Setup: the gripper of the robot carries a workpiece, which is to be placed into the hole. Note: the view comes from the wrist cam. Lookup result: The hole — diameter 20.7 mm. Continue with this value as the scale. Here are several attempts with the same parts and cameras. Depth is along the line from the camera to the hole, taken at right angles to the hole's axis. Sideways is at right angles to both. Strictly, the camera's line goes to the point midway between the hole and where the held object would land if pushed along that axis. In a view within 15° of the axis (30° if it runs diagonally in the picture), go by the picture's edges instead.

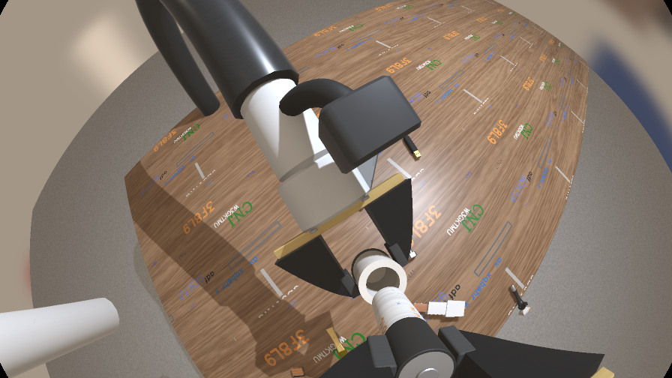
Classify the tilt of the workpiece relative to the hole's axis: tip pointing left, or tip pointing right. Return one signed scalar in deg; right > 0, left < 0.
3
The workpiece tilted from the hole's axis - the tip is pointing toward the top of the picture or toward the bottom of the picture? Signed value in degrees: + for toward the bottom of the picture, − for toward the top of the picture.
0
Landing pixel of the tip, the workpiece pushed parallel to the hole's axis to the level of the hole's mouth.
(382,292)

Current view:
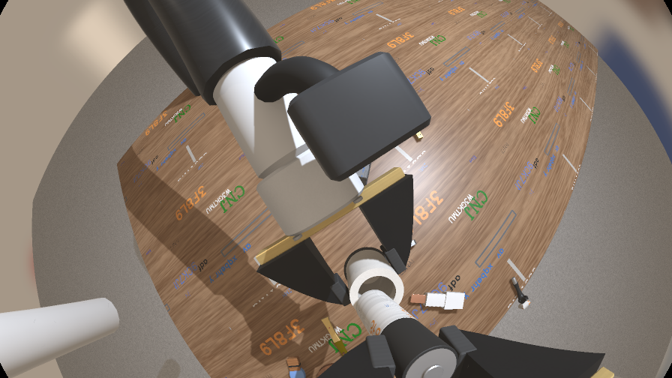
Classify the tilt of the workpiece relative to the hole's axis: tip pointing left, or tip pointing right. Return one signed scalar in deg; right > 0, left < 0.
-9
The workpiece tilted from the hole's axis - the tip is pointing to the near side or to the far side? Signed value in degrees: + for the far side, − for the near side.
5
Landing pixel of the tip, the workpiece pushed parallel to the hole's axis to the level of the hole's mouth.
(371,302)

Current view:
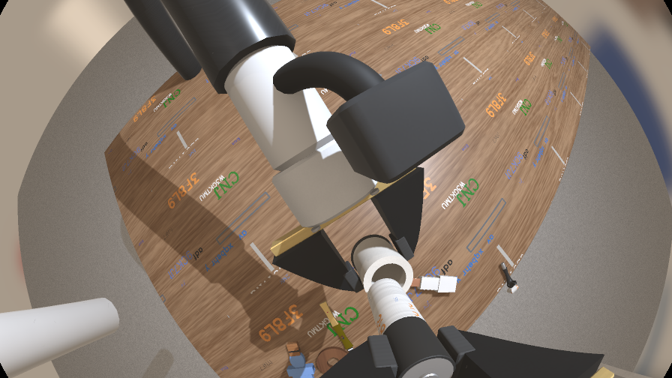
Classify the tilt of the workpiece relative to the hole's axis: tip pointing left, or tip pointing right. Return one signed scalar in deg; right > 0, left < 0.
1
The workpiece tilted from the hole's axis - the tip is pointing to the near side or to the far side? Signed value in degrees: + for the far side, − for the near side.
6
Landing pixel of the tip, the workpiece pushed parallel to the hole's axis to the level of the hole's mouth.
(379,284)

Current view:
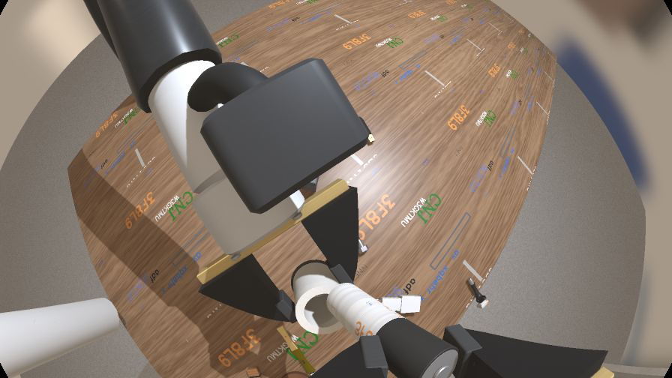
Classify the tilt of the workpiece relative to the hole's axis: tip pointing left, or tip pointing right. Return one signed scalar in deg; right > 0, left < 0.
-12
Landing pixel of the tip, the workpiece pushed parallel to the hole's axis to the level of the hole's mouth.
(342,296)

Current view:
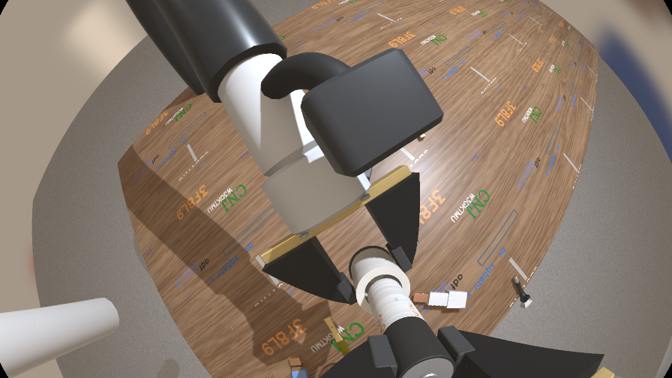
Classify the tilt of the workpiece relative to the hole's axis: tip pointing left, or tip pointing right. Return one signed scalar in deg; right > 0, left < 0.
0
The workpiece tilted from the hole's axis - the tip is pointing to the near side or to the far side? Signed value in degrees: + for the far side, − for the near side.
0
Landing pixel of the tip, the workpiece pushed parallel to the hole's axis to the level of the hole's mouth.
(383,292)

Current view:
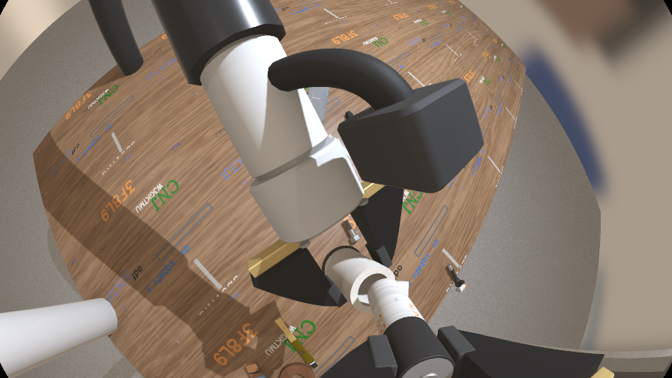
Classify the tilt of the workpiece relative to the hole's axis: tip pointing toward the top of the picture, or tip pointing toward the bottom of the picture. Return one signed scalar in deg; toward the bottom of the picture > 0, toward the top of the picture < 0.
-13
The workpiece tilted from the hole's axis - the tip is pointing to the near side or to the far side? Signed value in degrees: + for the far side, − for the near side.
18
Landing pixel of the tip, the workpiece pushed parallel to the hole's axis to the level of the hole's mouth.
(374,286)

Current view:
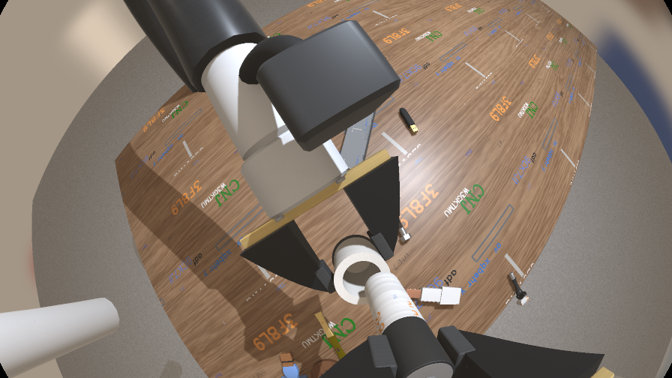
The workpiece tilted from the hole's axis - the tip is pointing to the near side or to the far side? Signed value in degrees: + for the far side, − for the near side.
-5
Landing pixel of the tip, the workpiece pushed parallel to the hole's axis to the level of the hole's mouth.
(381,285)

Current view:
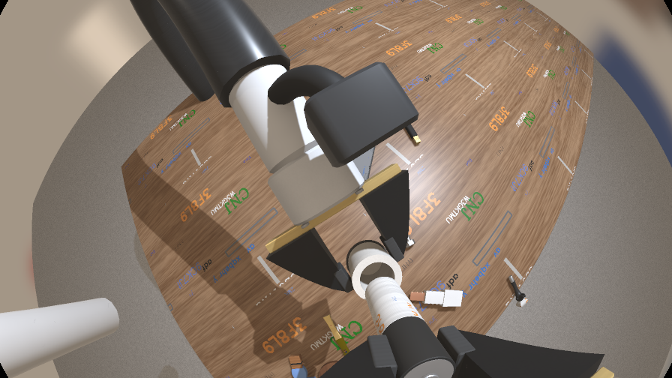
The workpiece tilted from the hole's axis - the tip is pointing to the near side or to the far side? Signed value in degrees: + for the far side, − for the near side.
-4
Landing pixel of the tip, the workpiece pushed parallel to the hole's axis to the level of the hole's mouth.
(377,282)
